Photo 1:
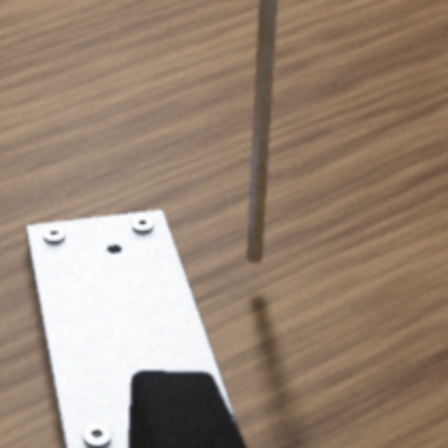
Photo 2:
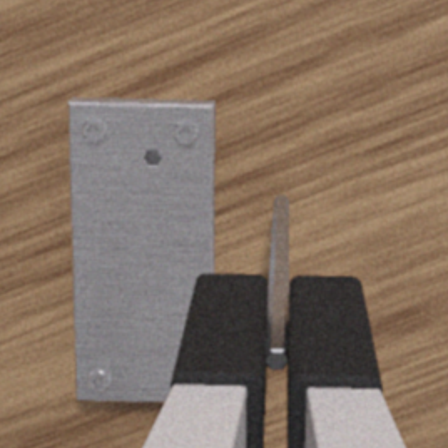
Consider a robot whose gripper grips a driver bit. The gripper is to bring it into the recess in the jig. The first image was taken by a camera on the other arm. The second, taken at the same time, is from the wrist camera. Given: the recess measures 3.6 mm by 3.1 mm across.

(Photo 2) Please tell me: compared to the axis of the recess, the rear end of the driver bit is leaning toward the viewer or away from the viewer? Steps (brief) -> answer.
If it were straight, the driver bit would be seen about 17° from end-on
It's seen about 16° from end-on
Its rear end leans 17 - 16 = 1° toward the viewer, so its leading end points away from the viewer
=> toward
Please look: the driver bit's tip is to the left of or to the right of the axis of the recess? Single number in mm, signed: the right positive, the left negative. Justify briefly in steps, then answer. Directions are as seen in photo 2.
Leading end at (281, 201), recess at (152, 158)
Gap along the axis ≈ 0.2 mm
Pushed straight in, it lands at (281, 200)
Its miss has a component of 135.8 px to the right
Scale that way ≈ 4.91 px/mm
Offset = 135.8 / 4.91 = 27.7 mm
=> +27.7
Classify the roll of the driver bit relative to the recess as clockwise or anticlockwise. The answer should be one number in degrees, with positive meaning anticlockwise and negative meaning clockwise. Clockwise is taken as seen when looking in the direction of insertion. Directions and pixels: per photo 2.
0
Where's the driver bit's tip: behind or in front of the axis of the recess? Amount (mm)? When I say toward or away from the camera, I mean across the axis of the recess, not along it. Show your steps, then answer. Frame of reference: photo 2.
Photo 2: leading end at (281, 201), recess at (152, 158)
Photo 1: leading end at (254, 259), recess at (114, 249)
Let g be the gap along the axis, d the offset away from photo 2's camera, and s the offset to the right in photo 2
s ≈ 27.7 mm
In photo 2 it looks -4.4 mm out along the axis: 0.29 g + 0.93 d - 0.23 s = -4.4
In photo 1 it looks -2.5 mm out along the axis: 0.78 g - 0.63 d - 0.05 s = -2.5
Solving: g = 0.2 mm, d = 2.0 mm
=> behind, 2.0 mm
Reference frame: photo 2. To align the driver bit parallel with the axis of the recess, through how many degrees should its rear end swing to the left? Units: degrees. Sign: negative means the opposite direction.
-1
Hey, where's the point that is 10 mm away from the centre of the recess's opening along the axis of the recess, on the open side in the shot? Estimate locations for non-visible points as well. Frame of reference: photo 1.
(113, 209)
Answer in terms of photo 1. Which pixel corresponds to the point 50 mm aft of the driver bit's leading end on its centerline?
(266, 31)
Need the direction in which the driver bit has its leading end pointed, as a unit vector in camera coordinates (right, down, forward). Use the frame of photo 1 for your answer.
[0.08, 0.83, 0.55]
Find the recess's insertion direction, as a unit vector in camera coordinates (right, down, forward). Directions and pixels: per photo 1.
[0.08, 0.82, 0.57]
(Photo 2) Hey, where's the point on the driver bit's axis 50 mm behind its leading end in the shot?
(279, 290)
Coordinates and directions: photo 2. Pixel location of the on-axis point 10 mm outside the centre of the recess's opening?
(145, 171)
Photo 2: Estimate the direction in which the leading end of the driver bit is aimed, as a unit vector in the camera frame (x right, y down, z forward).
[0.01, -0.18, 0.98]
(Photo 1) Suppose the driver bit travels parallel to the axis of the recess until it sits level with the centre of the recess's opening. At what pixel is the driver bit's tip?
(254, 260)
